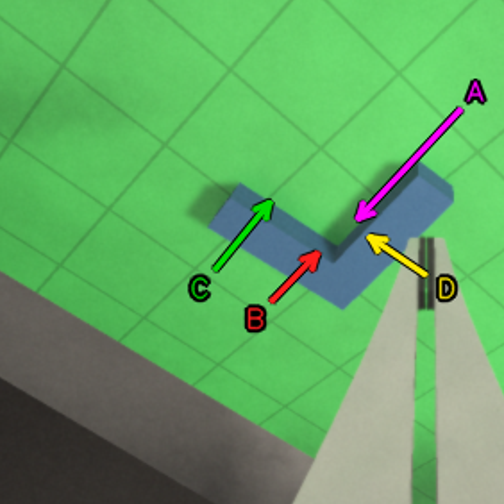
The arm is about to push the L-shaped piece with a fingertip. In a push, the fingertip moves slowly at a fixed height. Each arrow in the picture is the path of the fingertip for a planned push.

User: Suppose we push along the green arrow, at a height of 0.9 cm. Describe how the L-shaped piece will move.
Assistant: It slides, and turns clockwise by about 25° (seen from above).
